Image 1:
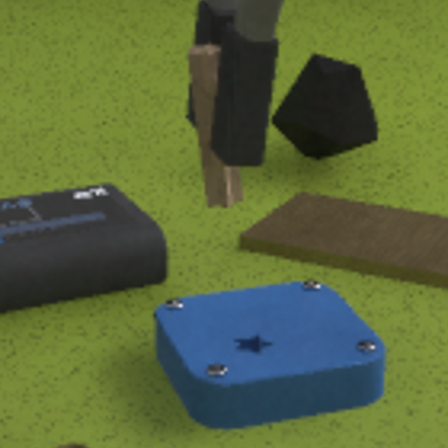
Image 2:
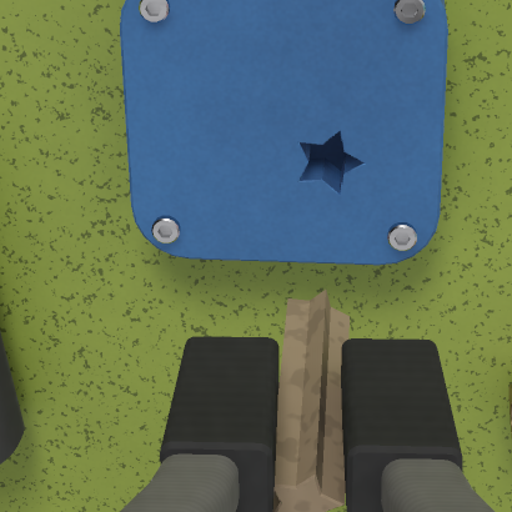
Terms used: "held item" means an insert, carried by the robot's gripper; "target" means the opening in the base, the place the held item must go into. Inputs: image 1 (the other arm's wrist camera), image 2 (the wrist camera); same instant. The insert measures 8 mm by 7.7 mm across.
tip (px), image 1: (223, 202)
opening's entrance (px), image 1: (251, 343)
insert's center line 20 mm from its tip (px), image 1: (212, 111)
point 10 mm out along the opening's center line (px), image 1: (251, 304)
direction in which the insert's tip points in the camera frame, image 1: [0.06, 0.85, 0.52]
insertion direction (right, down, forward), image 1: [-0.03, 0.88, 0.47]
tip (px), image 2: (315, 314)
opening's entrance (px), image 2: (328, 162)
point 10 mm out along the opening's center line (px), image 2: (324, 190)
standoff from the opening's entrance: 34.8 mm
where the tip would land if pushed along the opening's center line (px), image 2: (328, 198)
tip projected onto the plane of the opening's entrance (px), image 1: (227, 347)

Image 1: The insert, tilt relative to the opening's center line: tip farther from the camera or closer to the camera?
farther

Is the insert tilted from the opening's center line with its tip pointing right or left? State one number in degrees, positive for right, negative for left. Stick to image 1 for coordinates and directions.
5

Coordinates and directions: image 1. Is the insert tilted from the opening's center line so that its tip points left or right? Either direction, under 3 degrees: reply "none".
right

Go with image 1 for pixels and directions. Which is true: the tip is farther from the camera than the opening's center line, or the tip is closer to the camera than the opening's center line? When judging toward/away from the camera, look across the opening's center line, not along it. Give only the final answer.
closer

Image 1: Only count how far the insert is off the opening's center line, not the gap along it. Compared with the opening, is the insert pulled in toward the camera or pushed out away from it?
Pulled in

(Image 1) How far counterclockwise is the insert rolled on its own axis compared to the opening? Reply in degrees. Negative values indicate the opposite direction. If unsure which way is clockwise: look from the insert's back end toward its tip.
0

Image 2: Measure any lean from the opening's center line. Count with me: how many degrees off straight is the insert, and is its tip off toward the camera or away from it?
6 degrees, toward the camera.

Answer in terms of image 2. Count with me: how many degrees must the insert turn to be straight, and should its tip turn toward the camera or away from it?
6 degrees, away from the camera.

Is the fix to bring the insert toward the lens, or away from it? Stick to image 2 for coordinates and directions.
Toward the lens, 5.8 mm.
